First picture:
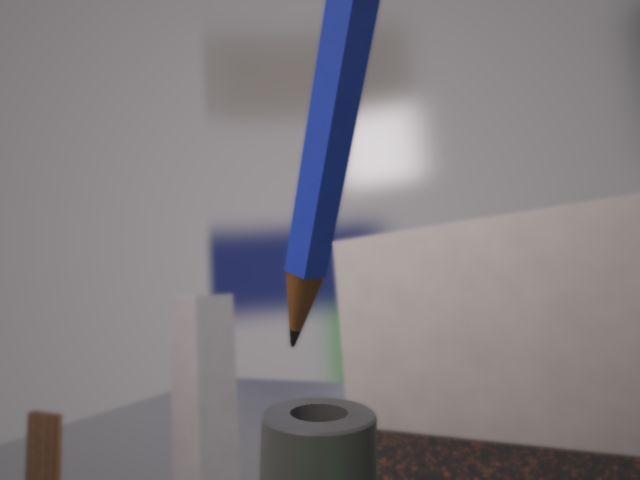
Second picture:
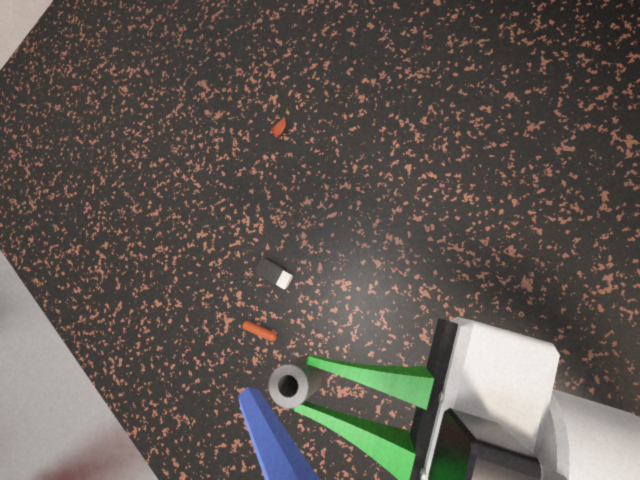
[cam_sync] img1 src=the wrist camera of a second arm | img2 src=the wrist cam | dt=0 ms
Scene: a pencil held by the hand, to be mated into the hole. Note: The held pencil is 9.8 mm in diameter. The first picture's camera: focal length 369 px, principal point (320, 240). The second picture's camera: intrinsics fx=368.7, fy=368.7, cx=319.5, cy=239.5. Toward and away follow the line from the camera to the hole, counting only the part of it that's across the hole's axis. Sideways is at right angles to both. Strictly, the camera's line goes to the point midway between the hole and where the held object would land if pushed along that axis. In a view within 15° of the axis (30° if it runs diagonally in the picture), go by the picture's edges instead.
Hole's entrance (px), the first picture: (318, 412)
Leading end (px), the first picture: (292, 345)
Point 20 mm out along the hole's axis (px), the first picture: (319, 297)
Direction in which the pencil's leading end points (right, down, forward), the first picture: [-0.17, 0.93, 0.33]
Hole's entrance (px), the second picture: (288, 386)
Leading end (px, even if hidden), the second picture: (245, 390)
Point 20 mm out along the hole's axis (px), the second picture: (273, 395)
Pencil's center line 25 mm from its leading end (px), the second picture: (251, 402)
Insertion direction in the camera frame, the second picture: [0.23, 0.18, 0.96]
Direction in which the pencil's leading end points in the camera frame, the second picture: [-0.28, 0.20, 0.94]
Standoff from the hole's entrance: 9.2 mm
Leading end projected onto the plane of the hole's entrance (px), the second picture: (253, 386)
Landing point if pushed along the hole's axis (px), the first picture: (291, 388)
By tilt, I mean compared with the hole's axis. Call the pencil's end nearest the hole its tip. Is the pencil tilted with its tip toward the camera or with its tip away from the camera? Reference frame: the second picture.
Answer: It's tilted 27° with its tip away from the camera.
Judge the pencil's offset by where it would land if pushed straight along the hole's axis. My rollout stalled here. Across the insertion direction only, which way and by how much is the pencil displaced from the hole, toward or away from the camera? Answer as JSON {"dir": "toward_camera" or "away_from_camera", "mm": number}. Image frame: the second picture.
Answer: {"dir": "away_from_camera", "mm": 15.8}
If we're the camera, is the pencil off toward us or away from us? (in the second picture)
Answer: away from us
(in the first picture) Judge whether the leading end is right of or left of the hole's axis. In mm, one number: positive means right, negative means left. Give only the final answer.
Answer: -5.3
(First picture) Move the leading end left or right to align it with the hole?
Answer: Right
